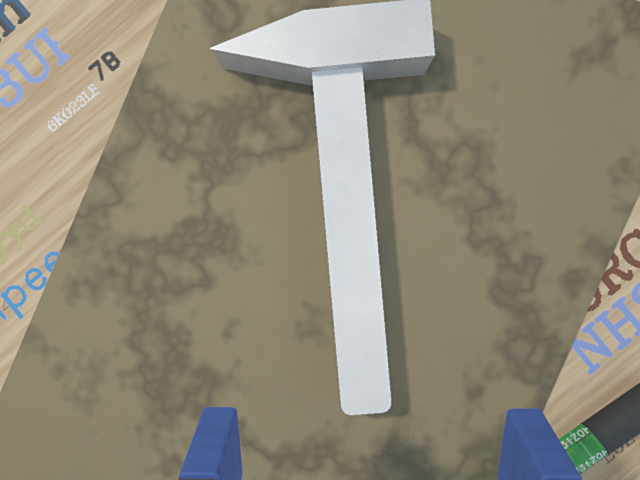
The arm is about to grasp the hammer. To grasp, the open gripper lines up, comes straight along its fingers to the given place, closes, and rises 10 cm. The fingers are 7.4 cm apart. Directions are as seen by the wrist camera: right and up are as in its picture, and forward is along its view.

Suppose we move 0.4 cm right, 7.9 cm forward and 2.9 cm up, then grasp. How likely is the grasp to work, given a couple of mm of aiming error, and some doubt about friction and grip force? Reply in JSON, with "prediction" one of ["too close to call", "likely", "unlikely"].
{"prediction": "too close to call"}
